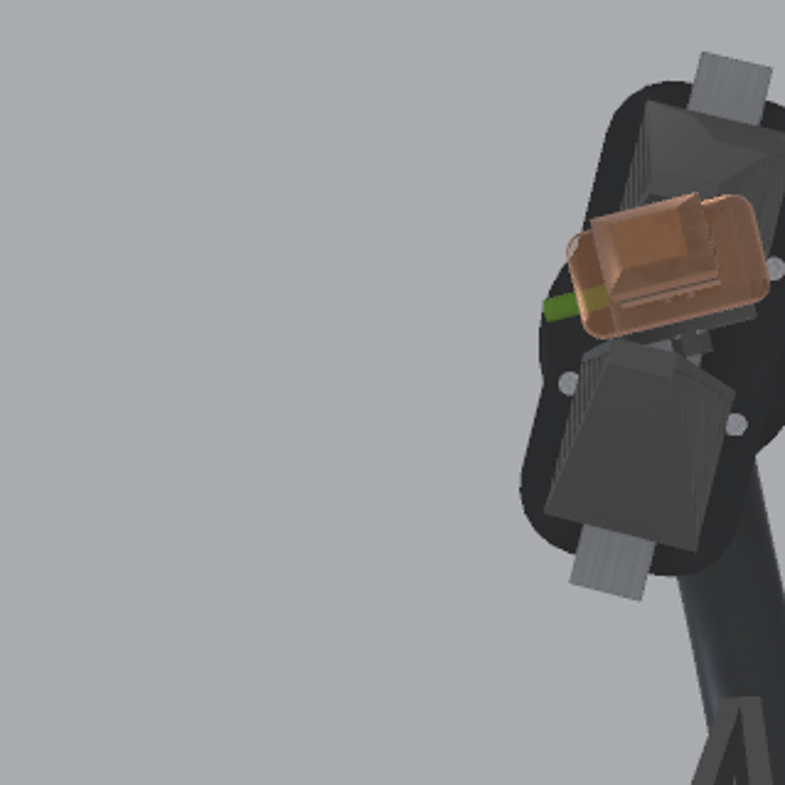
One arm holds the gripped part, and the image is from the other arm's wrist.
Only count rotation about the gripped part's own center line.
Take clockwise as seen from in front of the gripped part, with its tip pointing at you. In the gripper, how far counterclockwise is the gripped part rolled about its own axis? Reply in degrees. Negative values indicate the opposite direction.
27.4
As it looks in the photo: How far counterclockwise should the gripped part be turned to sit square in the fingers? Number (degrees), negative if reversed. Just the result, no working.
-27.4
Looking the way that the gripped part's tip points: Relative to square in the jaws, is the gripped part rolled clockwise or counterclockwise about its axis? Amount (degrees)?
27.4° clockwise
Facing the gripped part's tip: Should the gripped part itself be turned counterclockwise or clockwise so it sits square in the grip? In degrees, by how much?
27.4° clockwise
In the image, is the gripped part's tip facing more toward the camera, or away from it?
toward
